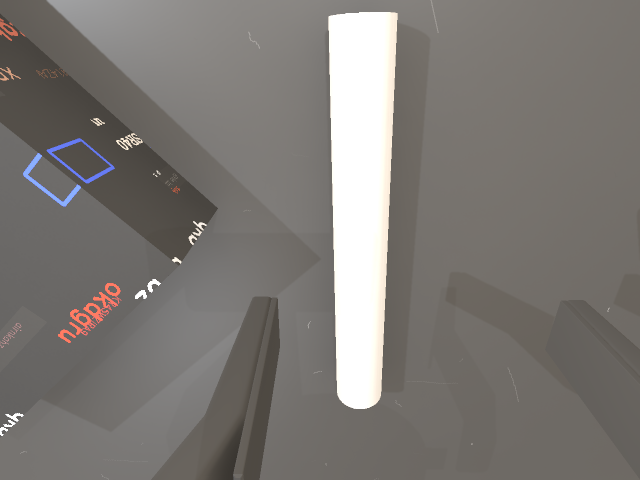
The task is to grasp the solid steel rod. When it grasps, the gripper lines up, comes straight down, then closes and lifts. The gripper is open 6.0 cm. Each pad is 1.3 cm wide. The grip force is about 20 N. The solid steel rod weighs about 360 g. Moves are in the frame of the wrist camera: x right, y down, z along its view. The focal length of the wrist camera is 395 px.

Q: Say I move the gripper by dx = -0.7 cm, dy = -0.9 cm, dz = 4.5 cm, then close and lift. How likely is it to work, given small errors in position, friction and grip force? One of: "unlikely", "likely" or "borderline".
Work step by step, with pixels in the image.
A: Open fingertips: [272, 267] and [452, 269]
Their height above the table: 2.7 cm
Way in: clear.
Between the pads: nothing. They close 0.7 cm short of it.
Answer: unlikely
